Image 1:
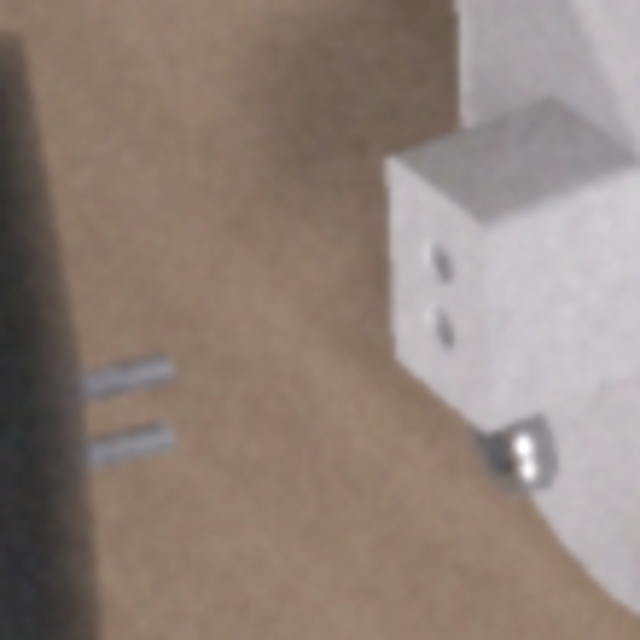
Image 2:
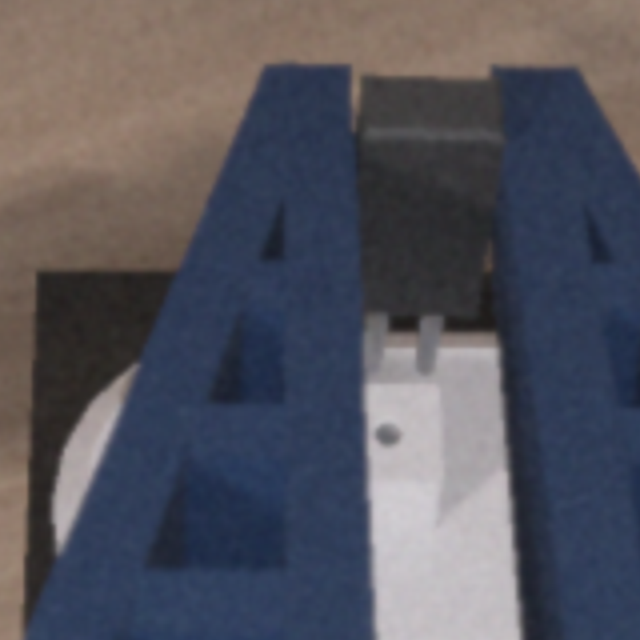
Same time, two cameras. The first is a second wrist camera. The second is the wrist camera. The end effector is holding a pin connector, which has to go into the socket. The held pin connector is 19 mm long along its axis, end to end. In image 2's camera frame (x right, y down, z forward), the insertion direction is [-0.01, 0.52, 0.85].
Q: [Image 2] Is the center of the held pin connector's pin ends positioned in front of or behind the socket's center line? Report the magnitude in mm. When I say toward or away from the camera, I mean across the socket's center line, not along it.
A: 1 mm in front

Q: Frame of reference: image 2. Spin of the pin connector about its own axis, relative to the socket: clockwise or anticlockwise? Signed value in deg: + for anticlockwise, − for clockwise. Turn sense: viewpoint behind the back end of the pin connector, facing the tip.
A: -0.6

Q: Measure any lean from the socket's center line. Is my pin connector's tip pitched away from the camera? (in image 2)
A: No.

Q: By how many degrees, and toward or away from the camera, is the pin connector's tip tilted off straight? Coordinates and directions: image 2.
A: 10.2 degrees, toward the camera.

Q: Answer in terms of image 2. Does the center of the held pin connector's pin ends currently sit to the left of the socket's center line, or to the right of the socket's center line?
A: Right

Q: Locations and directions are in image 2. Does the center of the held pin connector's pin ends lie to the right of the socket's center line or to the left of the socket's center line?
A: Right

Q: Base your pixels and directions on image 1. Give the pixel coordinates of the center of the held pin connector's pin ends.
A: (167, 401)

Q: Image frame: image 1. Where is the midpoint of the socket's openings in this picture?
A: (438, 295)

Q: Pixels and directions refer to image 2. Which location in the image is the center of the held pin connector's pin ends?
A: (398, 366)

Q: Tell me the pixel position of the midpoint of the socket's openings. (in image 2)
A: (363, 432)

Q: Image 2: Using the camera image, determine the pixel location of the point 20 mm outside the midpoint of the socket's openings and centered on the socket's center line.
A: (378, 245)

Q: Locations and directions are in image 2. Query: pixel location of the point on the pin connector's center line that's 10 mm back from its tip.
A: (415, 235)

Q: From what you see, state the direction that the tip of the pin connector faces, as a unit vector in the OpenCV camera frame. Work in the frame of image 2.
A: [-0.05, 0.66, 0.75]

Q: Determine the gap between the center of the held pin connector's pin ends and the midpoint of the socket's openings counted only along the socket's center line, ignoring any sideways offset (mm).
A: 11

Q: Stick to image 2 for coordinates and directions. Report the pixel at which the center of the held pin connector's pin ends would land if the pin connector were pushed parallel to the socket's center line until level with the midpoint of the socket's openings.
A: (388, 461)

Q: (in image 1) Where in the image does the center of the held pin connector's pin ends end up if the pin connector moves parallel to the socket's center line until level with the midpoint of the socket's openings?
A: (466, 285)

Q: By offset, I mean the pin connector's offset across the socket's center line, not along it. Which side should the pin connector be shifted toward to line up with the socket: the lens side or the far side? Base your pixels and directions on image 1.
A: the far side
